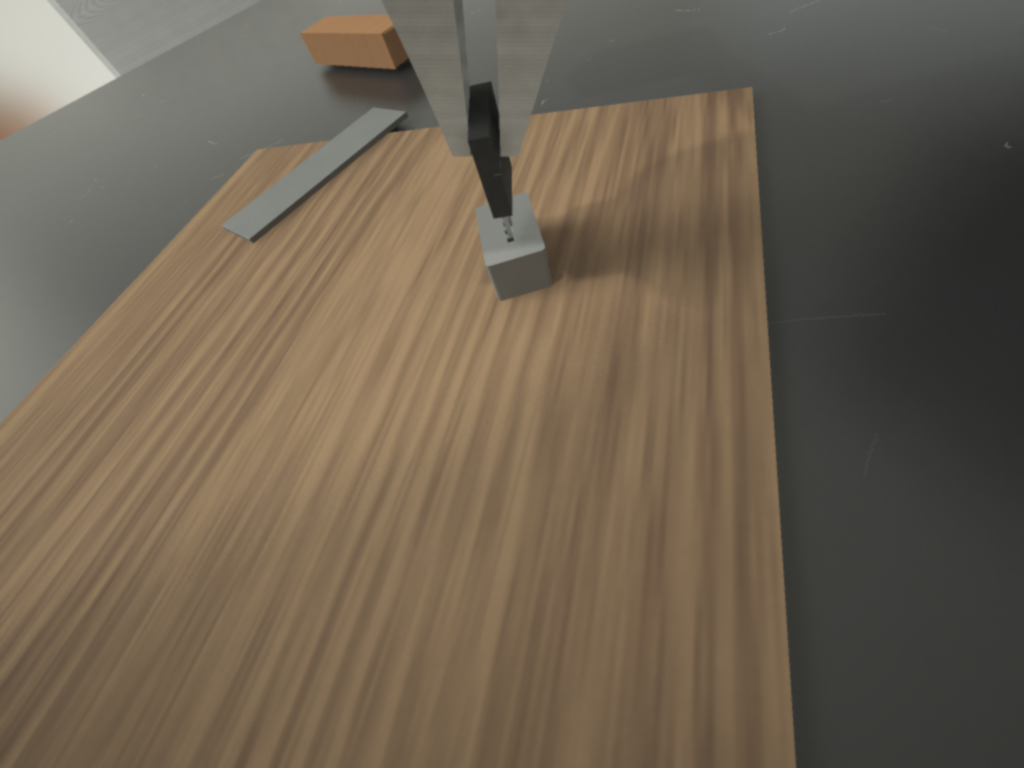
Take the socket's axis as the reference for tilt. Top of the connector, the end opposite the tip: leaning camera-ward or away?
Camera-ward
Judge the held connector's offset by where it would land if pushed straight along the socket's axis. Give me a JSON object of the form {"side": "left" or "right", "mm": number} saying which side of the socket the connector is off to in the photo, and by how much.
{"side": "right", "mm": 1.3}
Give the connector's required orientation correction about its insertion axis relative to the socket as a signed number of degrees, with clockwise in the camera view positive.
-11°
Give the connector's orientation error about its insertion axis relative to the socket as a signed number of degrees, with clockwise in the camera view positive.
11°
